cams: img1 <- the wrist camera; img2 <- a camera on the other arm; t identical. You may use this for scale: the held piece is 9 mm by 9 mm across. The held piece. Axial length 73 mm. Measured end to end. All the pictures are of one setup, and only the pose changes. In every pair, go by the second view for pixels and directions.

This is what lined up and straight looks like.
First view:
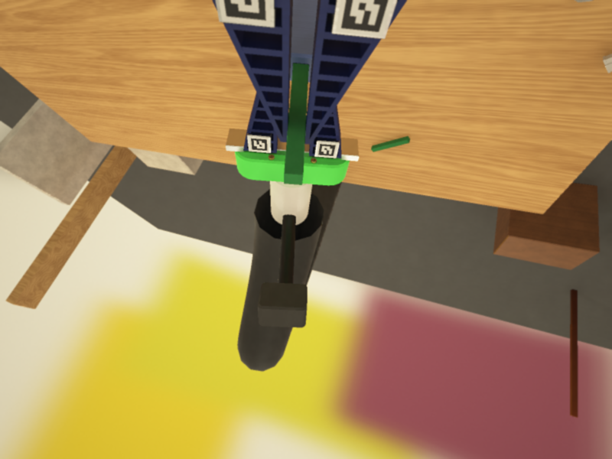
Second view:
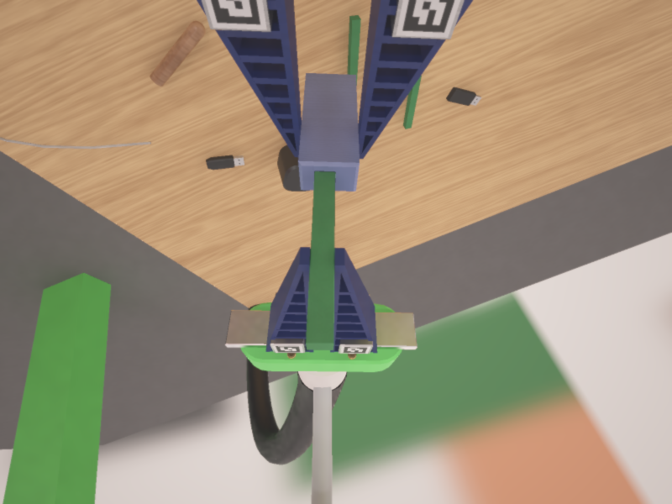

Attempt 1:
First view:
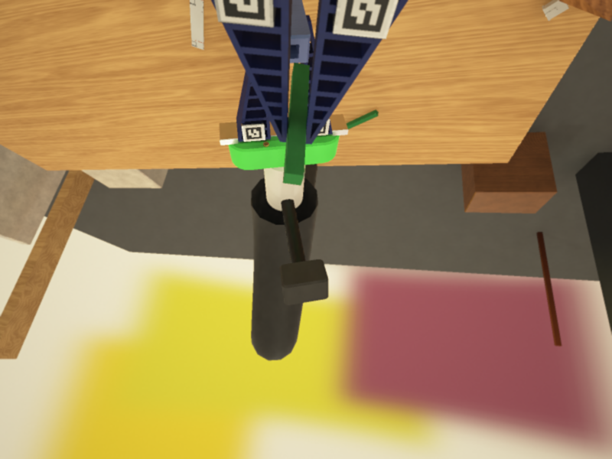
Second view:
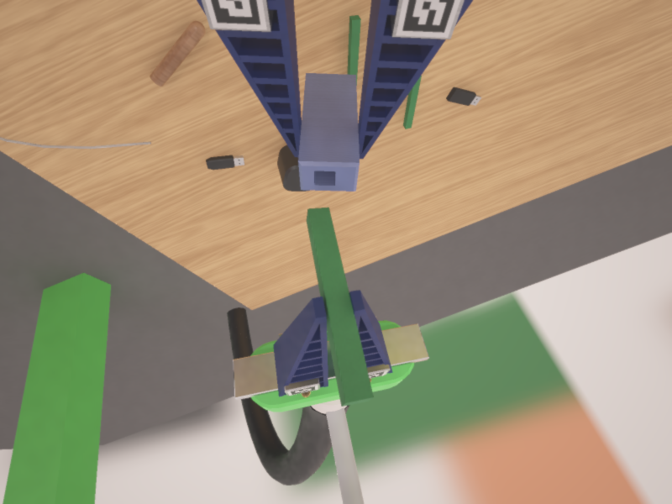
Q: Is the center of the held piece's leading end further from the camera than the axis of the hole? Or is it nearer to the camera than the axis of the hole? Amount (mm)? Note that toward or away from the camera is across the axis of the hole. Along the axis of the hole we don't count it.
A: 2.0 mm further
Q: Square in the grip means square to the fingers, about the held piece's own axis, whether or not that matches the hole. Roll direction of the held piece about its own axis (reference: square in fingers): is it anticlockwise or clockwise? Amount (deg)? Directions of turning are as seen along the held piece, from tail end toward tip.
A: 7 degrees clockwise
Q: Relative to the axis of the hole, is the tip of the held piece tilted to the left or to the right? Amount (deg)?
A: 12 degrees left
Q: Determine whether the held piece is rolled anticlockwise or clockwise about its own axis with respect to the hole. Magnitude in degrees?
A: 7 degrees clockwise
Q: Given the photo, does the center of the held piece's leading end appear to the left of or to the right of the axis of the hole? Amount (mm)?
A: 2.6 mm left

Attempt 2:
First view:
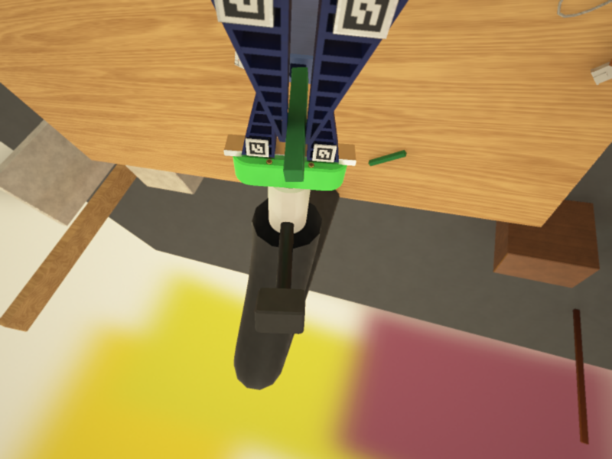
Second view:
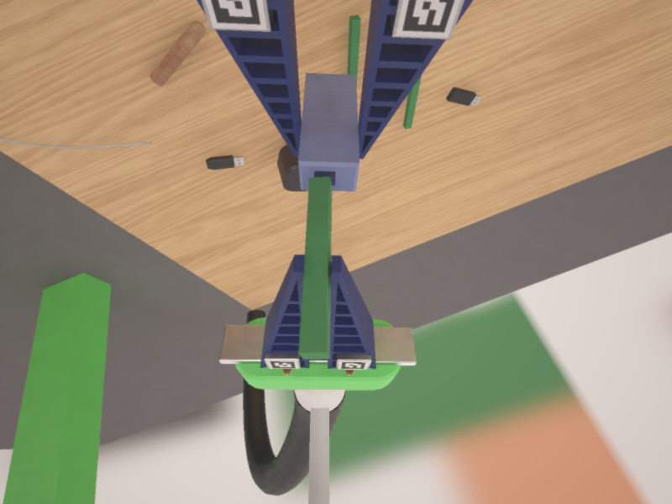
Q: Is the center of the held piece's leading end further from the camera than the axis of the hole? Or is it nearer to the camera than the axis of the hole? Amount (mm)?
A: 0.3 mm further
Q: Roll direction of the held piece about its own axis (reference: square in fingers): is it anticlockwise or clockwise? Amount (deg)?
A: 8 degrees anticlockwise
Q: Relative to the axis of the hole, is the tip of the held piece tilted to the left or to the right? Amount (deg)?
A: 0 degrees
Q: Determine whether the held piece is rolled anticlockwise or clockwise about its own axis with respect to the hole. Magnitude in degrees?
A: 8 degrees anticlockwise
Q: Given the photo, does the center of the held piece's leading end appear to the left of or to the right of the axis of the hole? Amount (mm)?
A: 1.7 mm left

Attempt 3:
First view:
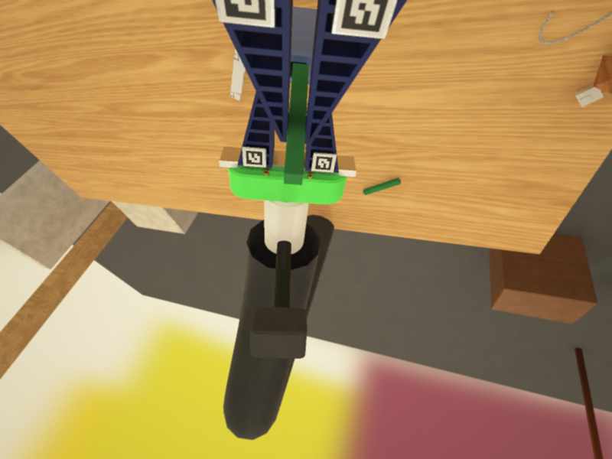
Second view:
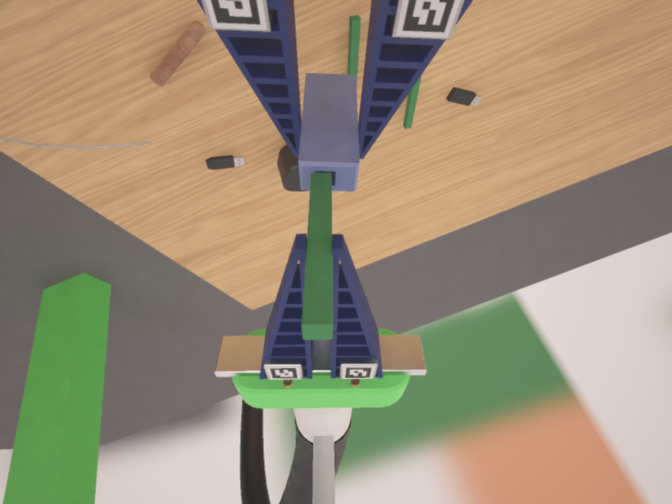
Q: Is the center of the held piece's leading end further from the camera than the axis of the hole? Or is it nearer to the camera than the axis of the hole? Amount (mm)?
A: 0.5 mm further
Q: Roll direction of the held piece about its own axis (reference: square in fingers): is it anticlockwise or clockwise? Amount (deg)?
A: 0 degrees
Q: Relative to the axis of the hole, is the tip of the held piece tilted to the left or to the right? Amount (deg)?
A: 0 degrees
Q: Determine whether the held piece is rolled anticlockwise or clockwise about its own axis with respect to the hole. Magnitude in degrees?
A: 1 degree anticlockwise
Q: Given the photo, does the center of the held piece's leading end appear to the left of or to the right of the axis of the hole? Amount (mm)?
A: 1.4 mm left

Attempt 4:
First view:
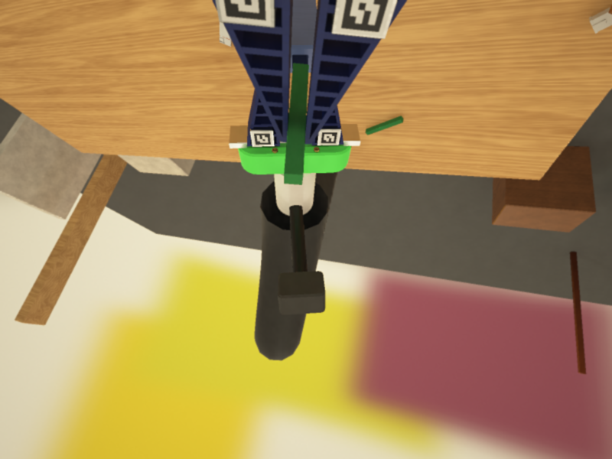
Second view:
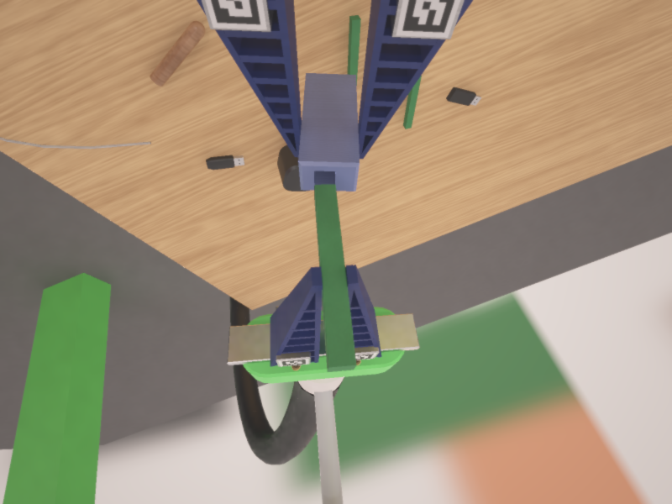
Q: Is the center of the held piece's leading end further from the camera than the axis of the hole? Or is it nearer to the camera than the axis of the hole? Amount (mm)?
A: 0.1 mm further
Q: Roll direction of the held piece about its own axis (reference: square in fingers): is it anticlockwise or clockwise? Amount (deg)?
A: 0 degrees
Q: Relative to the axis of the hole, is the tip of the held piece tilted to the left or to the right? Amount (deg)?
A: 6 degrees left
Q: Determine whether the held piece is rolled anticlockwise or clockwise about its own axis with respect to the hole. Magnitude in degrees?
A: 2 degrees clockwise
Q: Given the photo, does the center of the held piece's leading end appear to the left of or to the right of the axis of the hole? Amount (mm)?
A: 0.1 mm right

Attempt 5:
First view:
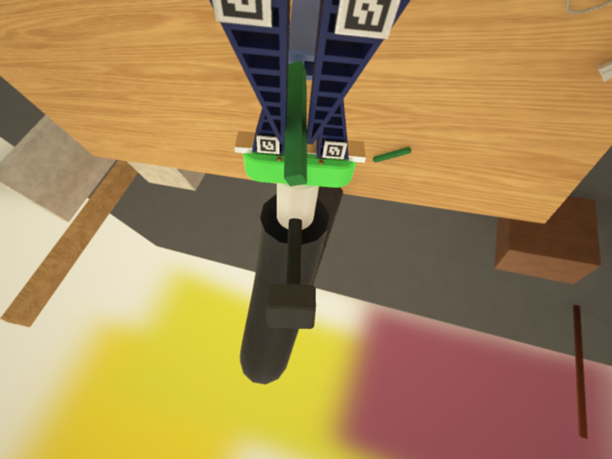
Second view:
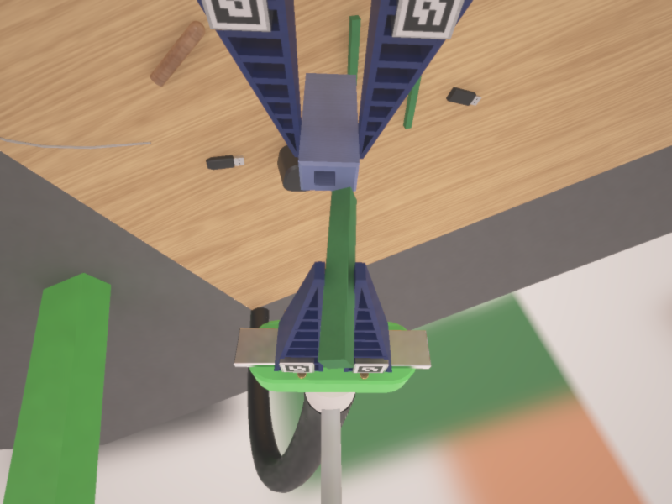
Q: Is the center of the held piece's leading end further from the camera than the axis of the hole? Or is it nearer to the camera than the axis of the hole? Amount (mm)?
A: 3.8 mm further
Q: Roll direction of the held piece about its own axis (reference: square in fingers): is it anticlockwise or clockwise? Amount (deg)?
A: 22 degrees anticlockwise
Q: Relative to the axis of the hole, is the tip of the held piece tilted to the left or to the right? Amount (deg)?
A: 3 degrees right
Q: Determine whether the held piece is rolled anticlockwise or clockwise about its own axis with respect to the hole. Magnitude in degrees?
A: 22 degrees anticlockwise
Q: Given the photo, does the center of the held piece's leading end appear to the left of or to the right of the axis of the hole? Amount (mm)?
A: 8.6 mm right
